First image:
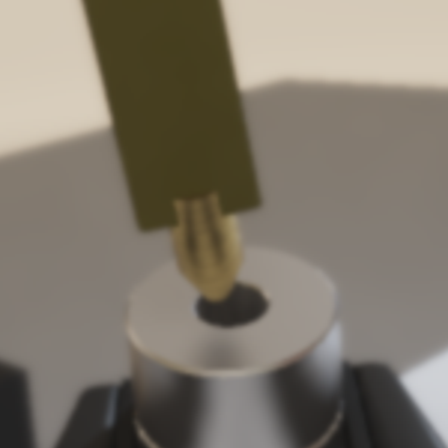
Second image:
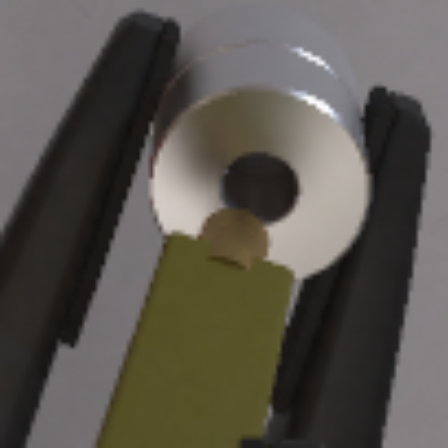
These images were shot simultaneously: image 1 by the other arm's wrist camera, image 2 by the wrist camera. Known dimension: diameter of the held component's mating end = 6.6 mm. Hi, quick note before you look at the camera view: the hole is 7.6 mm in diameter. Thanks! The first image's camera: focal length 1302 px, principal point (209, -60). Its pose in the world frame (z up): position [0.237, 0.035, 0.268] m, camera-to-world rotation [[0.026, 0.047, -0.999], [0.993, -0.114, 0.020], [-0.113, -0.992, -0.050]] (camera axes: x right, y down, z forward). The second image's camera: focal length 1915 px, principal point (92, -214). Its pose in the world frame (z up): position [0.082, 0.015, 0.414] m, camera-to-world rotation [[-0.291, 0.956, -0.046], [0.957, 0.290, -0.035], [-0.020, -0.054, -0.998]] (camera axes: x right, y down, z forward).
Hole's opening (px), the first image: (231, 303)
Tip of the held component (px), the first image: (217, 291)
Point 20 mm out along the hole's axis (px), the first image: (218, 128)
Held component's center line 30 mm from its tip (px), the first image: (158, 26)
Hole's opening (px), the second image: (259, 189)
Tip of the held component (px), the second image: (239, 221)
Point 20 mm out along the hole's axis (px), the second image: (262, 288)
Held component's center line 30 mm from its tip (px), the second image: (193, 392)
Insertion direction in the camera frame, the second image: [0.07, -0.23, 0.97]
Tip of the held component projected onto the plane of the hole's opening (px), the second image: (239, 206)
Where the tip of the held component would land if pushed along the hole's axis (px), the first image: (219, 318)
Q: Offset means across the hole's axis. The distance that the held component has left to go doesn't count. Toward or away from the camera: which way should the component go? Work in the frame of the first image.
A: Away from the camera
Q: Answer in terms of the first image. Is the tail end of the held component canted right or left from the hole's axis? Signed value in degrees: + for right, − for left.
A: -7
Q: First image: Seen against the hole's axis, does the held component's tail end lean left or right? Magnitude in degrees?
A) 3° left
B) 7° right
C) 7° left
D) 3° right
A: C
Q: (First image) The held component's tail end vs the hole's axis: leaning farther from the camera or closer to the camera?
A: Closer
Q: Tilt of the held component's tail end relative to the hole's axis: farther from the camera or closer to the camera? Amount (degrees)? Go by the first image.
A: Closer, 4°
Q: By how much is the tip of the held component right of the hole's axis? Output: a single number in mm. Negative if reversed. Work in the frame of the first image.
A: -1.3
